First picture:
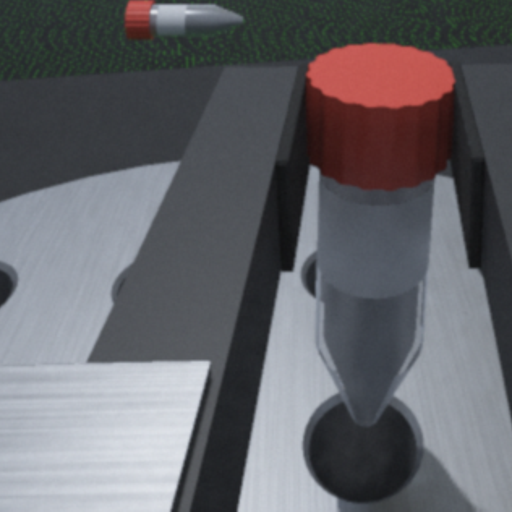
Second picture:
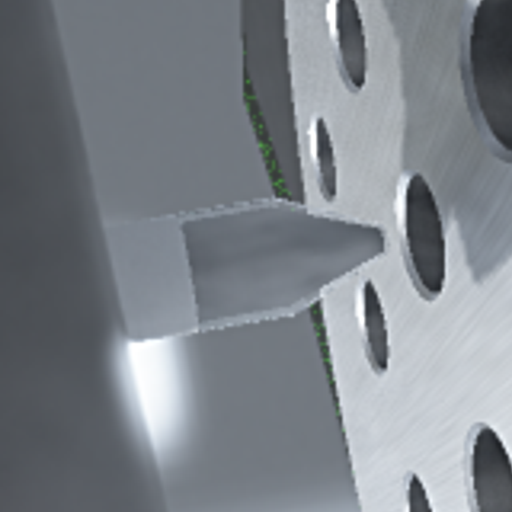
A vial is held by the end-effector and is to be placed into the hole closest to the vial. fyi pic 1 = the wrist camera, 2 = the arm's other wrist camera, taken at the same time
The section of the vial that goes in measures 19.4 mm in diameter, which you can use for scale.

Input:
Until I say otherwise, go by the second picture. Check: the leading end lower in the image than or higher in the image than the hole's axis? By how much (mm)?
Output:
higher, 0.2 mm

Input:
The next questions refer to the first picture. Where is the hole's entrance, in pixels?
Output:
(363, 440)

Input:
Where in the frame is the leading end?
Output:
(365, 414)

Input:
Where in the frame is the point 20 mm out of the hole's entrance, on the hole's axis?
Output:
(367, 351)

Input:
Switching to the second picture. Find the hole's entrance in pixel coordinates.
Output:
(419, 235)

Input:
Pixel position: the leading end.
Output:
(384, 239)

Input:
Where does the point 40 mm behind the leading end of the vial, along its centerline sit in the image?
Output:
(148, 279)

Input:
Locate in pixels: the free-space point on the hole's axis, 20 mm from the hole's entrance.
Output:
(306, 253)

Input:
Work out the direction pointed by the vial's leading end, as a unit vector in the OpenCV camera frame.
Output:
[0.98, -0.18, -0.06]

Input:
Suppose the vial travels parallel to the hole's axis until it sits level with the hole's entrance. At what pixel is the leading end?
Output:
(419, 234)

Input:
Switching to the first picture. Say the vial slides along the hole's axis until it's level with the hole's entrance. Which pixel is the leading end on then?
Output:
(364, 442)

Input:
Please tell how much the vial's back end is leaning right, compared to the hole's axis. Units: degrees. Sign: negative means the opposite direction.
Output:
0
